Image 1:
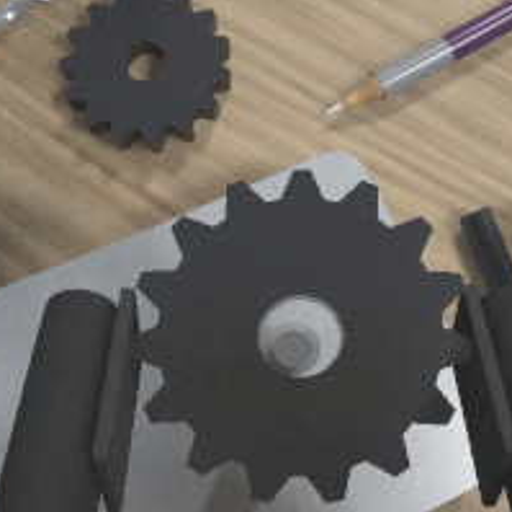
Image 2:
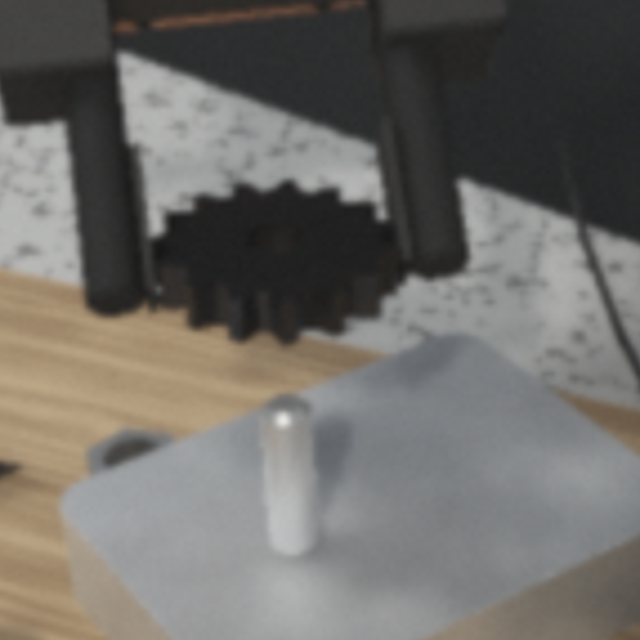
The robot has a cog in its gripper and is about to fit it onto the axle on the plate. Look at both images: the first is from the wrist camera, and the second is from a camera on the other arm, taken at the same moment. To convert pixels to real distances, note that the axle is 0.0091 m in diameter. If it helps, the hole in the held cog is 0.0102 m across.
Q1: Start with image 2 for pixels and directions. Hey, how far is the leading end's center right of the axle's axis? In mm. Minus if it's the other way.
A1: 0.1
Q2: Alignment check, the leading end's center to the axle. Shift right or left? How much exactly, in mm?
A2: 0.1 mm left
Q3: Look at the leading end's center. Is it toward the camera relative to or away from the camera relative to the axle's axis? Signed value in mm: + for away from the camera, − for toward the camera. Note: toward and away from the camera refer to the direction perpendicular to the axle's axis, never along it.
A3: -0.4
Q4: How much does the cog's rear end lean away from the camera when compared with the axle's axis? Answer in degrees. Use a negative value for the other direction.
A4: 1
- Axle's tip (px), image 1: (292, 348)
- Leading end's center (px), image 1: (300, 338)
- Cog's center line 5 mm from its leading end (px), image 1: (300, 337)
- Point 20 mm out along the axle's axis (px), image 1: (298, 343)
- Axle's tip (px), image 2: (284, 403)
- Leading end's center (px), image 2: (276, 279)
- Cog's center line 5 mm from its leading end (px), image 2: (276, 254)
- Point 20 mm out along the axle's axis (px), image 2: (278, 308)
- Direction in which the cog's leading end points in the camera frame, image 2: [0.01, 0.82, 0.58]
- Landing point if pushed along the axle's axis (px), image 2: (285, 404)
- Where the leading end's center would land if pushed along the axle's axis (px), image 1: (292, 346)
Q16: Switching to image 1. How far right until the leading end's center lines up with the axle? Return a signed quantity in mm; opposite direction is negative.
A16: 0.1
